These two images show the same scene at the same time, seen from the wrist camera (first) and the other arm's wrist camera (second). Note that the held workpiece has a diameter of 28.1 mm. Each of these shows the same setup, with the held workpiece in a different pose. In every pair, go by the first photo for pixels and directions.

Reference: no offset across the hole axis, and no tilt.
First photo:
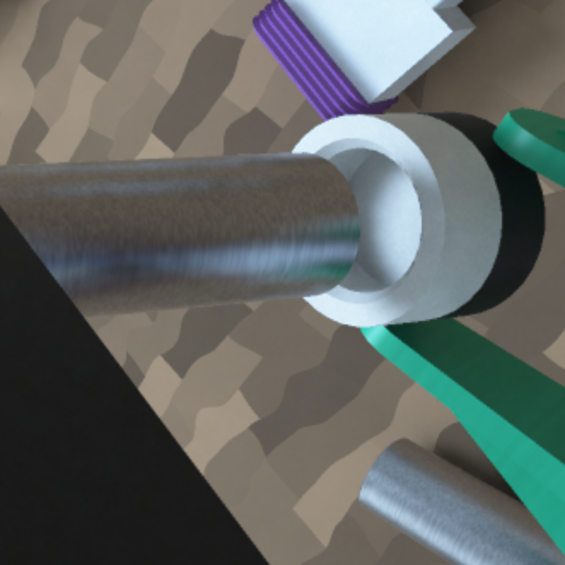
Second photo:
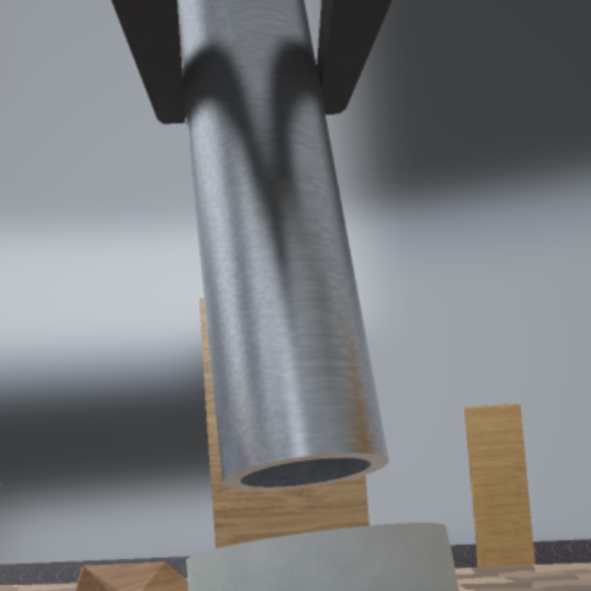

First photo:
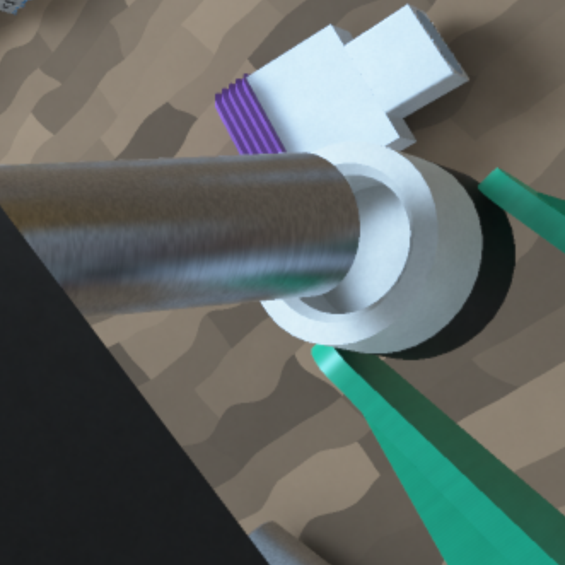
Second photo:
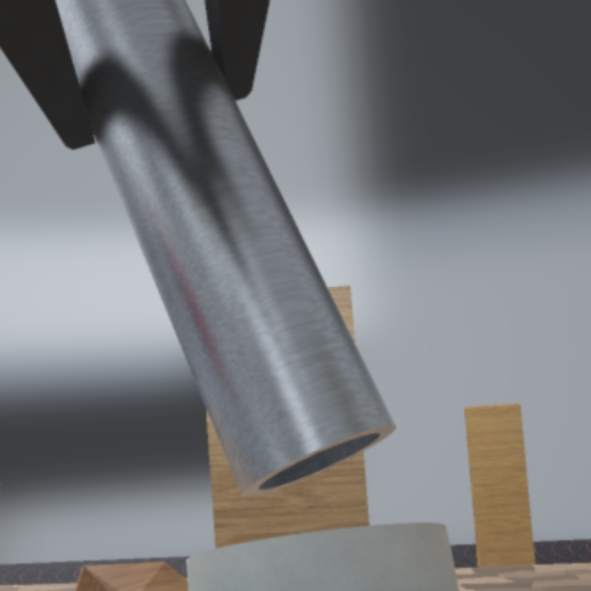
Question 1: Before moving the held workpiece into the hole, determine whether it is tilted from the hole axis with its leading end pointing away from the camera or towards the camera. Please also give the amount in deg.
towards, 5.4°
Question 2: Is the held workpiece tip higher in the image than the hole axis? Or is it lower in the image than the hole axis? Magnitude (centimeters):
higher, 0.17 cm
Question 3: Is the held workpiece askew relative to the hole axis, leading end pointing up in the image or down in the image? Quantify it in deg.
up, 15.4°
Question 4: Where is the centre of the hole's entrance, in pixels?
(334, 242)

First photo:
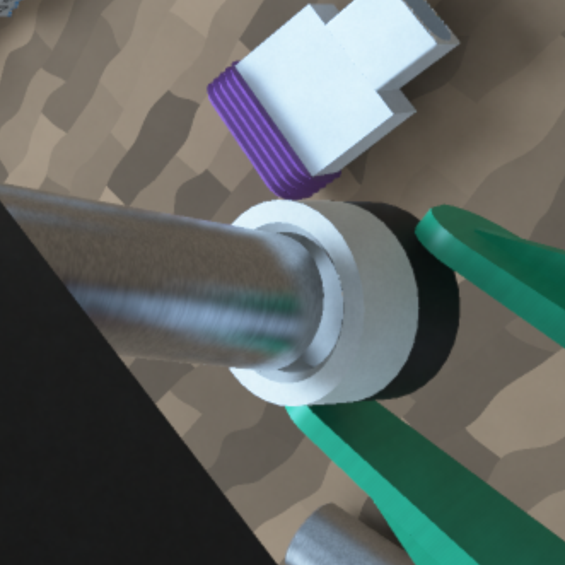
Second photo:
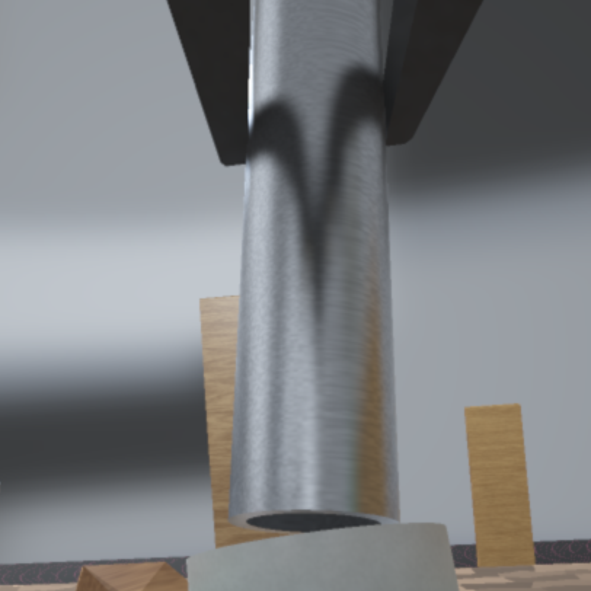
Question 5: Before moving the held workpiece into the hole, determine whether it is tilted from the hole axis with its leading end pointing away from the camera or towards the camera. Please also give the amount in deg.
away, 5.0°
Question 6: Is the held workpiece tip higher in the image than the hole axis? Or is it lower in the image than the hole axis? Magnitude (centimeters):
higher, 0.02 cm
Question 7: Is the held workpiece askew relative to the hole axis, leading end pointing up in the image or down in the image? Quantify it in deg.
down, 7.2°
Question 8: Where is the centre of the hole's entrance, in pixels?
(277, 302)
